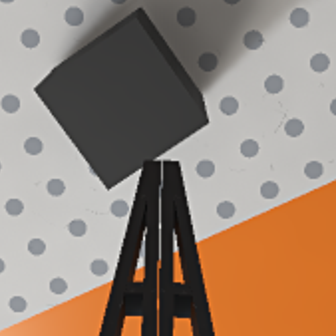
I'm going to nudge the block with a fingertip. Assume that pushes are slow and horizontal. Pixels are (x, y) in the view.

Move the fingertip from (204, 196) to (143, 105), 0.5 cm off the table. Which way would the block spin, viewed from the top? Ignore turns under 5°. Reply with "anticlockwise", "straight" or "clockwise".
straight
